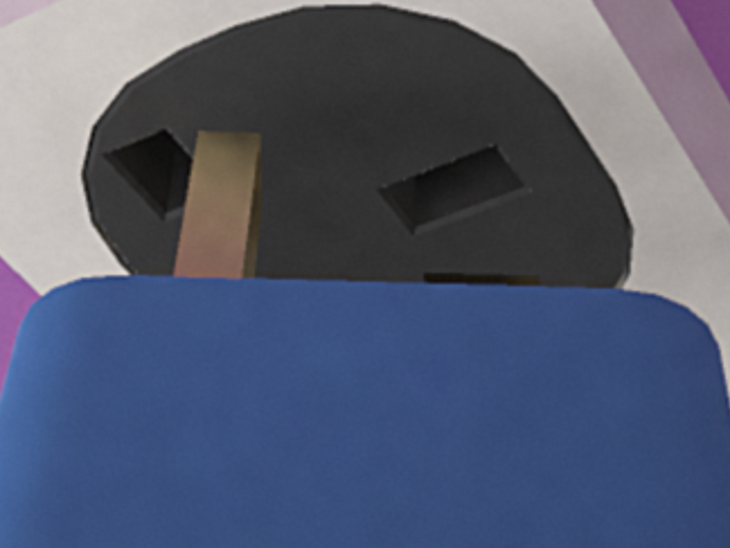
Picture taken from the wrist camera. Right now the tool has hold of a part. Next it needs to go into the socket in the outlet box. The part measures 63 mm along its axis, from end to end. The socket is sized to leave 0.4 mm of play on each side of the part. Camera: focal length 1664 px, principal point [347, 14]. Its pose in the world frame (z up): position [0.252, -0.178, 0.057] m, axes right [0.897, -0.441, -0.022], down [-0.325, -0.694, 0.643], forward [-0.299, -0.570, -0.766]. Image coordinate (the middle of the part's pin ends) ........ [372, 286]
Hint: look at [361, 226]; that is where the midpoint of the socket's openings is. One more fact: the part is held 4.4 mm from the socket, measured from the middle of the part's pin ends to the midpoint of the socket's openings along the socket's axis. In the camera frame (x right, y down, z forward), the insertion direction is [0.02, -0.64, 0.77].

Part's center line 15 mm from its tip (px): [366, 457]
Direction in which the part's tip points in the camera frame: [0.04, -0.58, 0.81]
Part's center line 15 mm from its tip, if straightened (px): [370, 468]
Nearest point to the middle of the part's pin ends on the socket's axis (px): [360, 272]
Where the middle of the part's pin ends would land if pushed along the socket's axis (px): [373, 239]
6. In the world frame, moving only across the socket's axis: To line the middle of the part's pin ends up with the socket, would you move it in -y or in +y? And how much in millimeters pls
1.7 mm +y
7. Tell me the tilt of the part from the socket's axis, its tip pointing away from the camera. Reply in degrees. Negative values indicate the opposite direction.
4.4
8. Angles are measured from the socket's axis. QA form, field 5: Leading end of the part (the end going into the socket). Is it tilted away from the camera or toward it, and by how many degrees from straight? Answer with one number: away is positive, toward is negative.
4.4°
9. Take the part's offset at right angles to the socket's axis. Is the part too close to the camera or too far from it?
Too far
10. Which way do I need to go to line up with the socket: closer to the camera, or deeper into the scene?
Closer to the camera.
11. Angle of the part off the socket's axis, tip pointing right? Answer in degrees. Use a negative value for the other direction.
1.0
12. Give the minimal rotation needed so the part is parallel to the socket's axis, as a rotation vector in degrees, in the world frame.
[4, -1, 0]
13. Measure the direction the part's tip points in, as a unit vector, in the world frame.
[-0.02, -0.08, -1.00]
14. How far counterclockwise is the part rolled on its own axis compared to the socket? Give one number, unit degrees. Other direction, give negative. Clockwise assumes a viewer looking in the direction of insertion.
-29.8
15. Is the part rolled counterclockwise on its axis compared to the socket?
No
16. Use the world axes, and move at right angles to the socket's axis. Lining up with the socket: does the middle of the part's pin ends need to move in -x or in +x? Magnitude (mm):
0.2 mm -x
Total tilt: 4.5 degrees
